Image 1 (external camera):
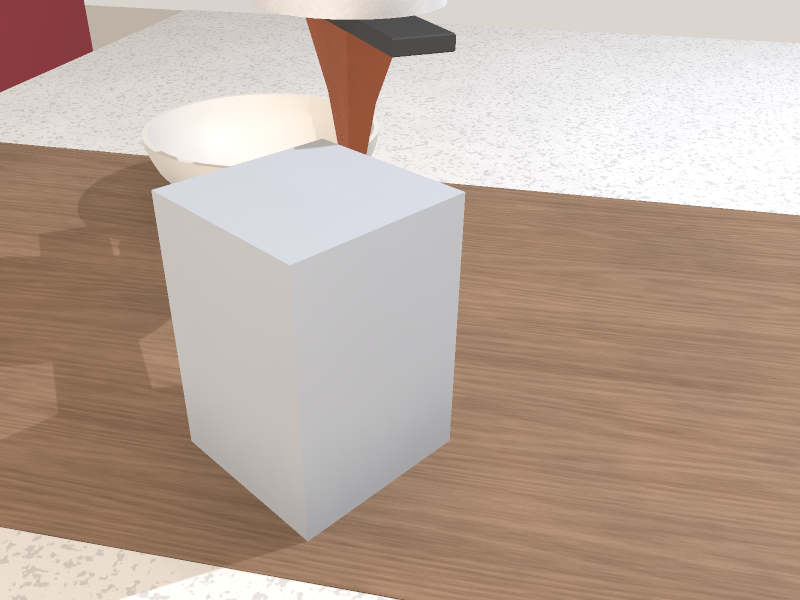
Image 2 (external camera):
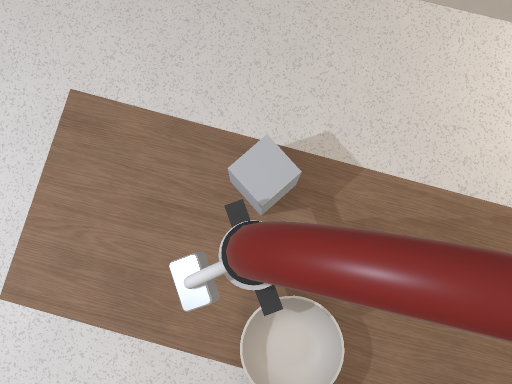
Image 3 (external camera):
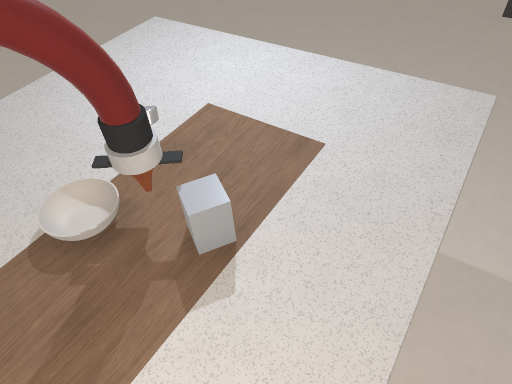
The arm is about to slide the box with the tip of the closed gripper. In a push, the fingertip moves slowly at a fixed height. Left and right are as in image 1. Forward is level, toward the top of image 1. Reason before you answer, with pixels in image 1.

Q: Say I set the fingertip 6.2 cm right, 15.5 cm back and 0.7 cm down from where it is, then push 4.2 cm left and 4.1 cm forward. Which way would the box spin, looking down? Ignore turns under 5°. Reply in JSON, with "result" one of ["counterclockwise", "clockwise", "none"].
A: Center of mass: (315, 328)
Path: (553, 415) to (396, 328)
Looking along the push, its line passes 1.4 cm right of the center of mass.
Pushing on the right turns it counterclockwise.
Answer: {"result": "counterclockwise"}
